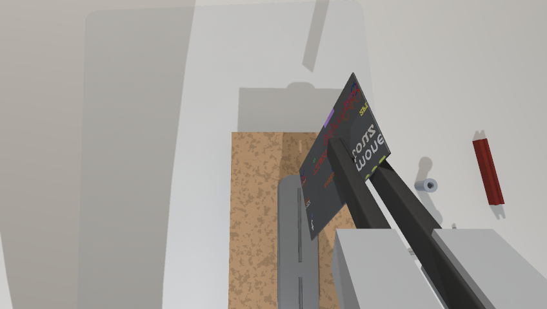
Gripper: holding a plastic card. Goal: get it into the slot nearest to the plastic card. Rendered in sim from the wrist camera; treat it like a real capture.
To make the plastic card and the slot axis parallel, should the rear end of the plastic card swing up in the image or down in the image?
Down

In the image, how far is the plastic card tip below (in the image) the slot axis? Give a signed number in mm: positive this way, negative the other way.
-18

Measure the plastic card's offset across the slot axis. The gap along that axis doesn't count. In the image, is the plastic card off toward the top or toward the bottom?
Top

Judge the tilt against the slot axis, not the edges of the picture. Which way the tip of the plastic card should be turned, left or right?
It should be turned to the right.

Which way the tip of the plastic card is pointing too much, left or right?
It points too much to the left.
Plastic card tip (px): (305, 202)
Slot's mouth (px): (299, 224)
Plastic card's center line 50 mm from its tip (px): (335, 156)
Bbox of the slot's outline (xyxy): [297, 187, 301, 262]
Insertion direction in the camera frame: [-0.03, 0.14, 0.99]
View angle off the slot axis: 10 deg
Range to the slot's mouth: 21.6 cm
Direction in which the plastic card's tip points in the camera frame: [-0.25, 0.63, 0.74]
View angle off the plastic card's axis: 37 deg

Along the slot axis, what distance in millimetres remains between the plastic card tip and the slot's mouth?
Unclear when looking along the axis: roughly 20 to 43 mm. A side view would settle it.
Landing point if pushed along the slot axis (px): (300, 201)
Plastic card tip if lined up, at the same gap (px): (304, 228)
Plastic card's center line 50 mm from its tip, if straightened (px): (319, 206)
